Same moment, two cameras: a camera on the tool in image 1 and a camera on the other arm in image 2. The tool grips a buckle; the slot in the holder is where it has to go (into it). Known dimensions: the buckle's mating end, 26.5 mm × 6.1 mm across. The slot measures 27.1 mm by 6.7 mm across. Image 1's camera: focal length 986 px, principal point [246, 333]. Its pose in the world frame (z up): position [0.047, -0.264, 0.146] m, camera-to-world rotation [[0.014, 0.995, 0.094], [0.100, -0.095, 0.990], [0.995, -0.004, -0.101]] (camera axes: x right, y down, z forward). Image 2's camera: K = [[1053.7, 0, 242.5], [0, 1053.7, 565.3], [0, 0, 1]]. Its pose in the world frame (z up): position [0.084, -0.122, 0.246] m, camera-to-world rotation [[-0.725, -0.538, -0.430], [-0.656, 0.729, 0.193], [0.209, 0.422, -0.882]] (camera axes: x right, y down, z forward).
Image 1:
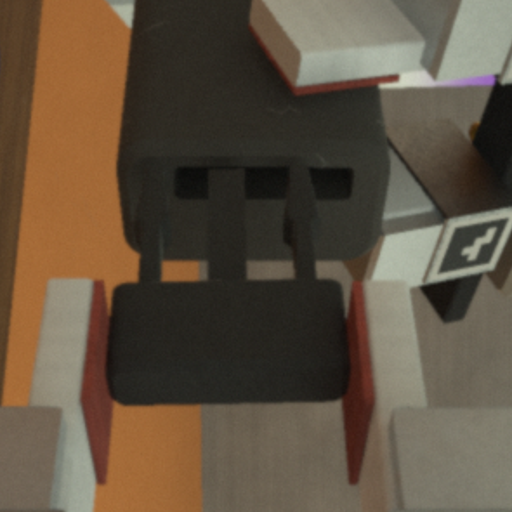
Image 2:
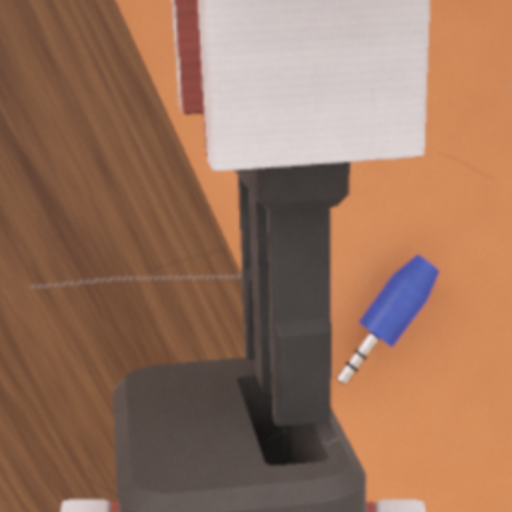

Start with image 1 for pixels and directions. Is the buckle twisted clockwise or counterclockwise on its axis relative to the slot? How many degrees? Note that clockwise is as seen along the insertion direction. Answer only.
1° counterclockwise
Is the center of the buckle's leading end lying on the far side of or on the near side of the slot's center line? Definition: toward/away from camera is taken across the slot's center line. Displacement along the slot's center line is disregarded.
Near side
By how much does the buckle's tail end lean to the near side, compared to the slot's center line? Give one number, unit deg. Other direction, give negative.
0
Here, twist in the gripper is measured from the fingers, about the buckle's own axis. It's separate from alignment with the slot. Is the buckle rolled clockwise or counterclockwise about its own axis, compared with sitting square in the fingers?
Counterclockwise
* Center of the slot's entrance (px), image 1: [263, 183]
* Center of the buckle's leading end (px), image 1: [226, 182]
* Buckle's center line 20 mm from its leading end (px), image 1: [227, 282]
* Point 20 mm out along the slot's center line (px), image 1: [266, 282]
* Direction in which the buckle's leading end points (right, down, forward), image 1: [-0.02, -0.78, 0.63]
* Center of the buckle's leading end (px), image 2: [284, 384]
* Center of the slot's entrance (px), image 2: [278, 414]
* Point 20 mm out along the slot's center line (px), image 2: [272, 235]
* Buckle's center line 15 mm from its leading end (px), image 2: [281, 255]
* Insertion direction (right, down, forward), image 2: [0.05, 0.86, 0.50]
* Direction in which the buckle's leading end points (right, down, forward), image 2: [0.04, 0.86, 0.51]
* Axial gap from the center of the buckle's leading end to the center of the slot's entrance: 1 mm
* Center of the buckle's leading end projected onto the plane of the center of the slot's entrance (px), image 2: [285, 396]
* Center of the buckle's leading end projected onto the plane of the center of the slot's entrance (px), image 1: [227, 175]
